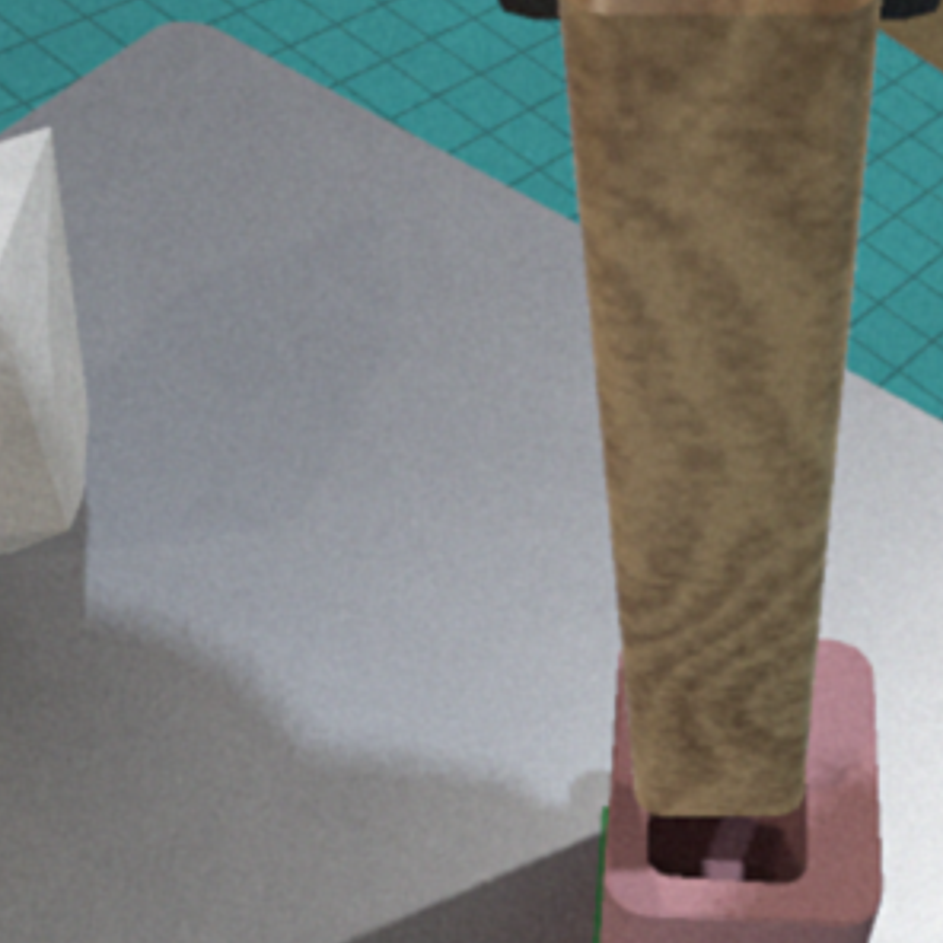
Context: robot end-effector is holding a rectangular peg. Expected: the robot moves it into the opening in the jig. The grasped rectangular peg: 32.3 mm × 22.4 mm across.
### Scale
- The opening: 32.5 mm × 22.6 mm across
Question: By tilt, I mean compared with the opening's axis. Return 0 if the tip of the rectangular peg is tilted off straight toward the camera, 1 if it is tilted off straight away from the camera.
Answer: 1
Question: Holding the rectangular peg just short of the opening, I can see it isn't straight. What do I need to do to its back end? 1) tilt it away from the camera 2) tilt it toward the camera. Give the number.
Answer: 1
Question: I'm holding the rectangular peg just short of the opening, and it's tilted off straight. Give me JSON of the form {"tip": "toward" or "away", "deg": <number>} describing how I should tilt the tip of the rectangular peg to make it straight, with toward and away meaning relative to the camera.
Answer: {"tip": "toward", "deg": 10}
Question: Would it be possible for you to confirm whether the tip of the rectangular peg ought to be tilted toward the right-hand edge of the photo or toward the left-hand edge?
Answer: It ought to be tilted toward the left-hand edge.
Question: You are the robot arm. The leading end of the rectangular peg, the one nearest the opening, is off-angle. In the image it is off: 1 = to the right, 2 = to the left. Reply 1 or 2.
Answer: 1
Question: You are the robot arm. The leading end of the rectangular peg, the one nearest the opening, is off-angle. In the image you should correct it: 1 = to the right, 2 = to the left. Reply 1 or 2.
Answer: 2
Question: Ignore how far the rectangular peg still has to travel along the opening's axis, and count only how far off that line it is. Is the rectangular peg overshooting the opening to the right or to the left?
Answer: left
